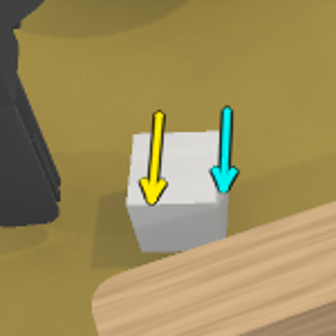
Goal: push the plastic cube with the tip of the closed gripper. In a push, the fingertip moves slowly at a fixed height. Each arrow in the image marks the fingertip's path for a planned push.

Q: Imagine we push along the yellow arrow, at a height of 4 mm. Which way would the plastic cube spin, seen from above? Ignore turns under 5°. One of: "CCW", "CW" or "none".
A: CCW
